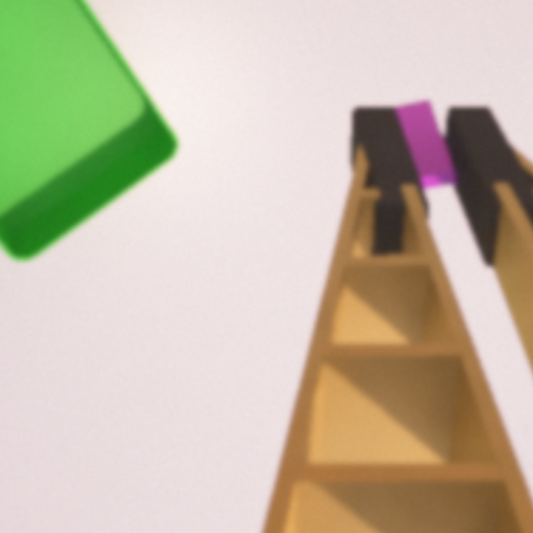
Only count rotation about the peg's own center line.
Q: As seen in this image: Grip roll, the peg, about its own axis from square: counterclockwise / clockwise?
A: Counterclockwise
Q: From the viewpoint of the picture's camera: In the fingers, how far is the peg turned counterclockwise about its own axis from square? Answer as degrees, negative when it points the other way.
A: 13
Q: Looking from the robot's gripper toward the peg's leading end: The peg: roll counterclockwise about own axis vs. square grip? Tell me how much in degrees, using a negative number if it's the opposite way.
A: 13
